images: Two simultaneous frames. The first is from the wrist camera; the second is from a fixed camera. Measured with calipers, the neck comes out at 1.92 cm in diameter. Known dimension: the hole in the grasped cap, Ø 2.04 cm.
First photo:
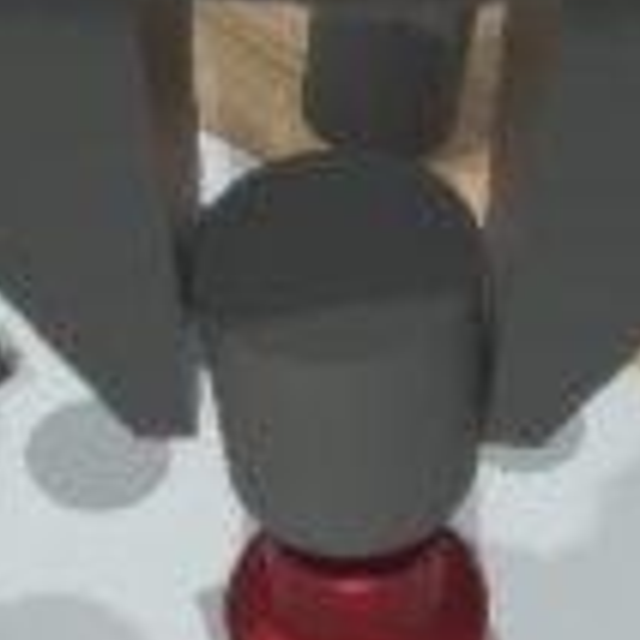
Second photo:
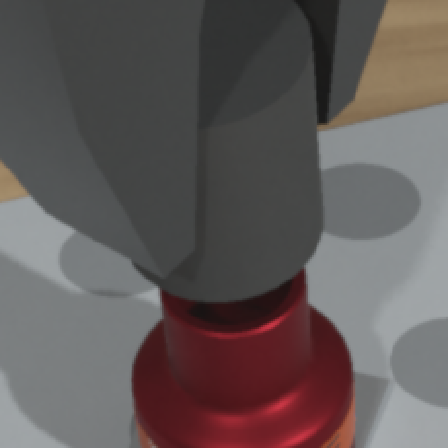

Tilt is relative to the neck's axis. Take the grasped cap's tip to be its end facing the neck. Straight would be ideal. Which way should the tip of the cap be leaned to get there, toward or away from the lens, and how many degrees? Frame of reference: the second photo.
Toward the lens, 2°
